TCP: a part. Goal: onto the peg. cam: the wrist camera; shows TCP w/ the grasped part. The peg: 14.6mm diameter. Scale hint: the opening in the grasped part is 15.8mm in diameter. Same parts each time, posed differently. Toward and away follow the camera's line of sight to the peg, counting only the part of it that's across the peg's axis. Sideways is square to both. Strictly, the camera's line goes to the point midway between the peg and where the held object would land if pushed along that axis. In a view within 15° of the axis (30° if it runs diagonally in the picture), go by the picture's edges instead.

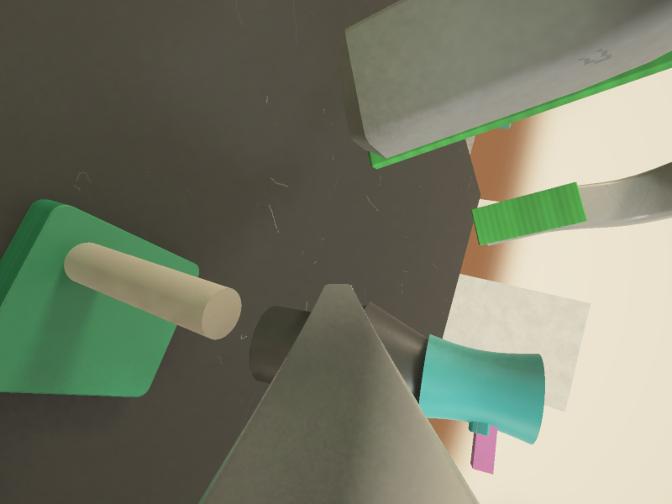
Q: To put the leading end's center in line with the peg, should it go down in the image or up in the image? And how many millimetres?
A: 2.9 mm up

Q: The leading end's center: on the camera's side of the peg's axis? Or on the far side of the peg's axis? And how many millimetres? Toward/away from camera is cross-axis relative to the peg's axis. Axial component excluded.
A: 10.5 mm to the far side

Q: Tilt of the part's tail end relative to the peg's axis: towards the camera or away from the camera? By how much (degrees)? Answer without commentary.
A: 9° away
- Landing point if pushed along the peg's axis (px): (240,331)

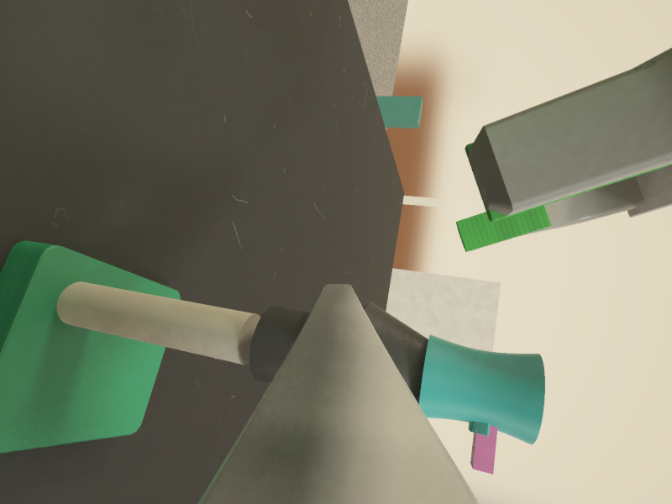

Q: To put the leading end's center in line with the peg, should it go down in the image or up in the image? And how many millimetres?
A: 0.0 mm

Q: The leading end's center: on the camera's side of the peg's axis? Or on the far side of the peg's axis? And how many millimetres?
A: 0.0 mm

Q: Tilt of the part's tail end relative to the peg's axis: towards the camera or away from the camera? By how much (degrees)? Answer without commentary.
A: 0°
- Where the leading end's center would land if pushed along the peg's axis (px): (251,339)

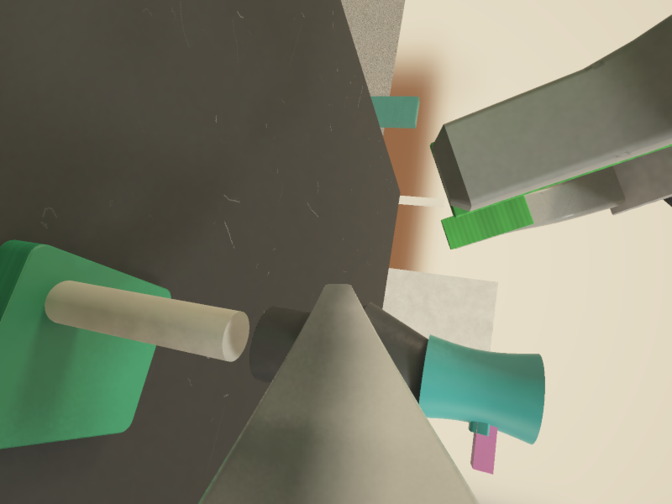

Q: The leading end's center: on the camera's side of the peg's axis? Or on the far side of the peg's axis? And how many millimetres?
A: 0.0 mm

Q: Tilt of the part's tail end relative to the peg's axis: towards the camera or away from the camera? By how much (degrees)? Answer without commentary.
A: 0°
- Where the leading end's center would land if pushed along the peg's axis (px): (236,336)

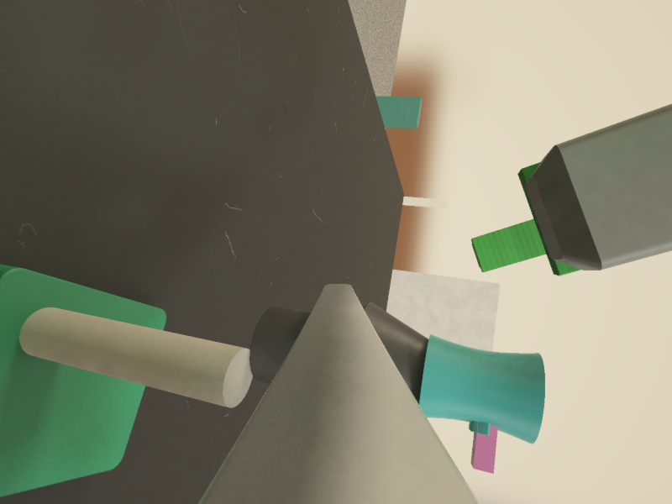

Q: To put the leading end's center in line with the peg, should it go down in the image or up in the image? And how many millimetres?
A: 10.3 mm down

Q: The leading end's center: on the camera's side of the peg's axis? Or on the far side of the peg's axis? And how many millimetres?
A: 11.4 mm to the far side

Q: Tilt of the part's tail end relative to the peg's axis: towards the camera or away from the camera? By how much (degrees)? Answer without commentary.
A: 0°
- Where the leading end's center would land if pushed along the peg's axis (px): (267,342)

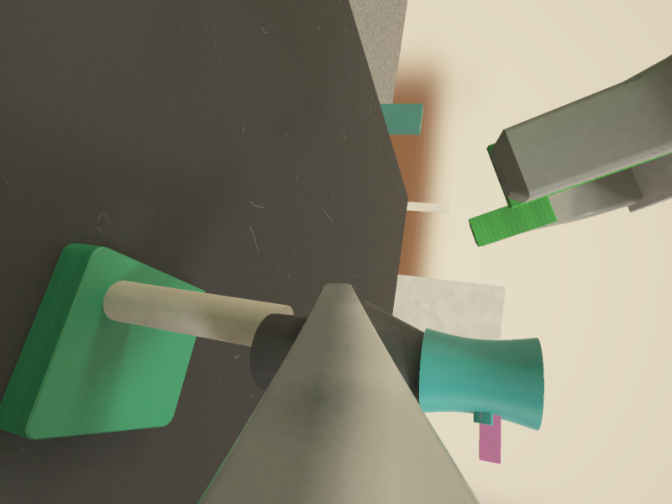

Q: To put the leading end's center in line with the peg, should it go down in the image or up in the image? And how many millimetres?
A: 7.2 mm up

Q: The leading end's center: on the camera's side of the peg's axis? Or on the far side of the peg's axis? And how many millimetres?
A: 9.9 mm to the camera's side

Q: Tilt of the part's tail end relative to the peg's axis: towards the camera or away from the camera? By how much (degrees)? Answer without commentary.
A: 3° towards
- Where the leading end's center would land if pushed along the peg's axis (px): (266,350)

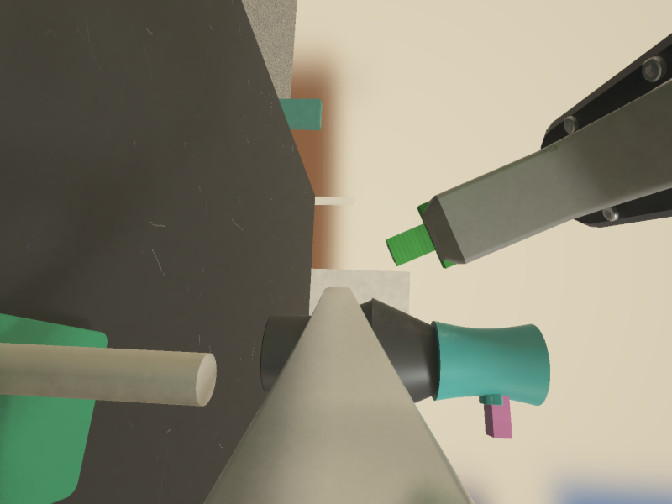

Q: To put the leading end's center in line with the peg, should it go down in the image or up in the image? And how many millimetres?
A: 7.9 mm down

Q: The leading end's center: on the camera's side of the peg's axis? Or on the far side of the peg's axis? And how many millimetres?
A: 6.1 mm to the camera's side

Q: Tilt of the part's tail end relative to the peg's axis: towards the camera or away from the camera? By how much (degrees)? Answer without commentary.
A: 0°
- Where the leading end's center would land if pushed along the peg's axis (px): (202,349)

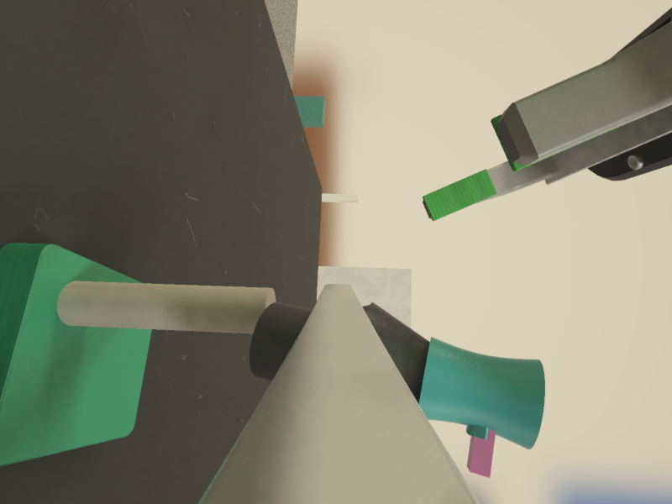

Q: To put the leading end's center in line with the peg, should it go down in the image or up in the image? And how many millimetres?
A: 8.3 mm up

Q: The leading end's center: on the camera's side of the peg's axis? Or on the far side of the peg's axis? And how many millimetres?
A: 11.9 mm to the camera's side

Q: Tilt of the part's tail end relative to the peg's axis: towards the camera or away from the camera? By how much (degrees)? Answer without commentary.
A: 10° towards
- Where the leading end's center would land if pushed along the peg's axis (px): (258,338)

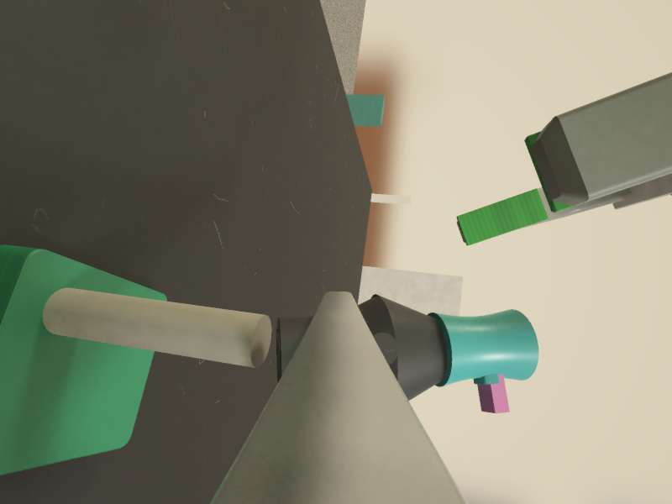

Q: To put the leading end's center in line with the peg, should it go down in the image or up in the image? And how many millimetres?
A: 3.8 mm up

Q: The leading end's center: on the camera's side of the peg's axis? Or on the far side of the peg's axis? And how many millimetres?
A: 4.6 mm to the camera's side

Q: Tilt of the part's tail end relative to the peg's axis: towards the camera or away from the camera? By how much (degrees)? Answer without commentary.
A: 21° away
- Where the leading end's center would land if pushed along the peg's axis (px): (252,354)
